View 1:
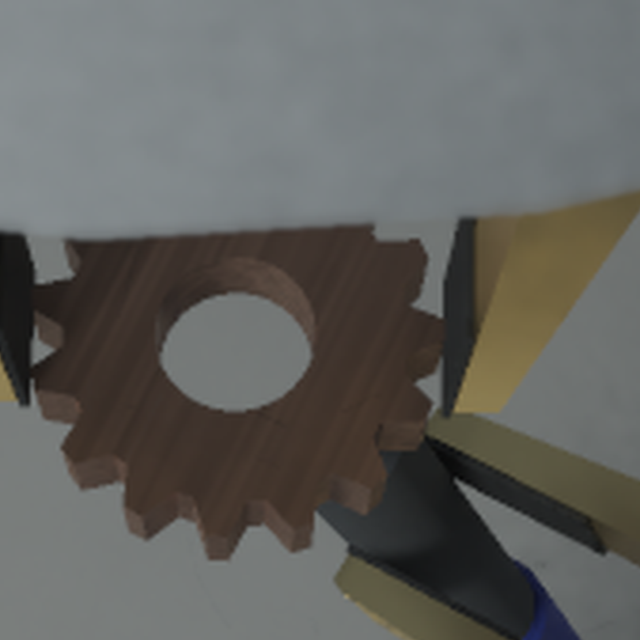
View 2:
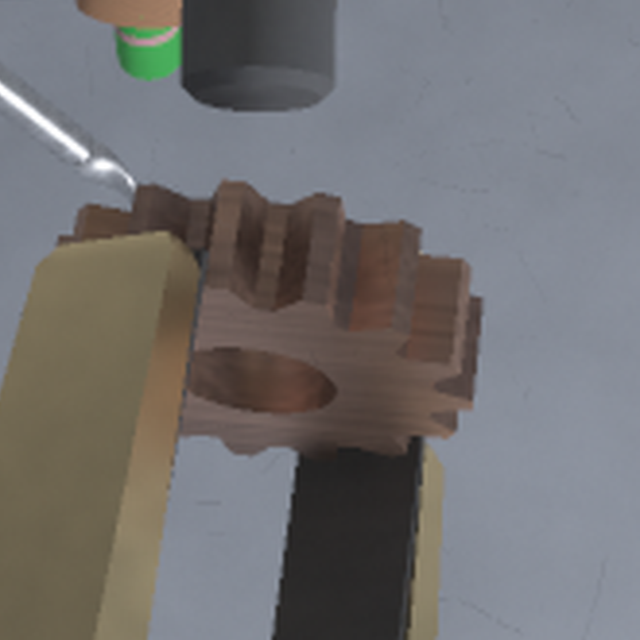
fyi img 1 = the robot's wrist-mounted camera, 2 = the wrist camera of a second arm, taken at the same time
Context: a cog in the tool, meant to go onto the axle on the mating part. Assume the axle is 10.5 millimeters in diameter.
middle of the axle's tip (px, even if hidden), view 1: [335, 433]
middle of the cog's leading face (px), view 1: [236, 366]
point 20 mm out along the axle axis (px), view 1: [258, 342]
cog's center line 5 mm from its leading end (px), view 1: [235, 344]
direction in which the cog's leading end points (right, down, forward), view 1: [0.02, 0.16, 0.99]
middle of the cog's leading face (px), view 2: [268, 280]
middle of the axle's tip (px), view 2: [257, 98]
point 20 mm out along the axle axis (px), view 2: [253, 396]
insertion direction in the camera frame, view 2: [0.02, -0.98, 0.22]
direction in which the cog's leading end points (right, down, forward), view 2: [0.14, -0.87, 0.47]
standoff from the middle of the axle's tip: 11.7 mm
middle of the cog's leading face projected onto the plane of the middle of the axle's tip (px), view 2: [270, 113]
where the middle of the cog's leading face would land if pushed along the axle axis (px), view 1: [282, 418]

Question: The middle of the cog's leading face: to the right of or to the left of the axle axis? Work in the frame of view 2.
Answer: right

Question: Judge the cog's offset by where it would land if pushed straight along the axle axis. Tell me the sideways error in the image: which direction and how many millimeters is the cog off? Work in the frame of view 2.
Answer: Right, 0.9 mm

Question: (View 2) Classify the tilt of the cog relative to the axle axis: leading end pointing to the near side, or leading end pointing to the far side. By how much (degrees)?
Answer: 16 degrees to the far side

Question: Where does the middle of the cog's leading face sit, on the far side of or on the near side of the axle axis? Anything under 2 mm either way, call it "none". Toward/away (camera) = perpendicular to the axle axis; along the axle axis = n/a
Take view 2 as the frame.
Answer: far side

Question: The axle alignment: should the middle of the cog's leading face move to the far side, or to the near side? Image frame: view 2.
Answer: near side

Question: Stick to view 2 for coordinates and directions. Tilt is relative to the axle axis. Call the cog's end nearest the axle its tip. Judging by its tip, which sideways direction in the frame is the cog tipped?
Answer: Right

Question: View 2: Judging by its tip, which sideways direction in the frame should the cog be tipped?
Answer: Left
